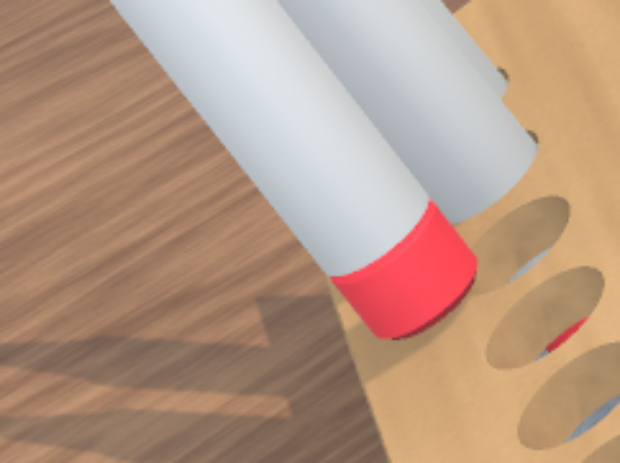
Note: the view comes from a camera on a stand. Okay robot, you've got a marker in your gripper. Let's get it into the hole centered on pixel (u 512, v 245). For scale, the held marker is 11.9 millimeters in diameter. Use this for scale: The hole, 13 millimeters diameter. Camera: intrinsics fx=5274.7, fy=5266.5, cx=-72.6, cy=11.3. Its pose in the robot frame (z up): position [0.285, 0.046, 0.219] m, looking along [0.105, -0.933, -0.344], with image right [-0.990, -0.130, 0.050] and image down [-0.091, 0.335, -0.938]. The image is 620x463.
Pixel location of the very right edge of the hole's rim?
(566, 200)
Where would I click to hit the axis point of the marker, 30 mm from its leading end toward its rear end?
(240, 60)
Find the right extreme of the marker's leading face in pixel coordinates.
(473, 270)
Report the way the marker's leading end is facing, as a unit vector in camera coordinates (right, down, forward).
[0.61, 0.75, 0.25]
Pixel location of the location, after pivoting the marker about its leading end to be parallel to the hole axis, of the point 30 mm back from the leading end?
(235, 72)
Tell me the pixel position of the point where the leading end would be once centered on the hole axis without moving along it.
(509, 241)
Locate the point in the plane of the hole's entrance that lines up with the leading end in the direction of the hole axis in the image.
(434, 307)
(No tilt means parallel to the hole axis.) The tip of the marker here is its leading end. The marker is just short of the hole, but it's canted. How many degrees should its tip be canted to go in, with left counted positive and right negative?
-2°
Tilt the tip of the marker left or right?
Right
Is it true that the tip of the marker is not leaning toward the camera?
No
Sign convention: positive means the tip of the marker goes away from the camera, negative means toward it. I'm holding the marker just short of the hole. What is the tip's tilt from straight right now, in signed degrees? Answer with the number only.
-3
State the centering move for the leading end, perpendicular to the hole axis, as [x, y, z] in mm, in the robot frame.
[-6.7, -2.0, 6.1]
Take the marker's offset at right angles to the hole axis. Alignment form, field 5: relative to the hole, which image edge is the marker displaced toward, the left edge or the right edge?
Left edge
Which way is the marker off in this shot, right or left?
It's off to the left.
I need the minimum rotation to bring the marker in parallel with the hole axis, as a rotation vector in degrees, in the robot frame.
[-3, 1, 2]
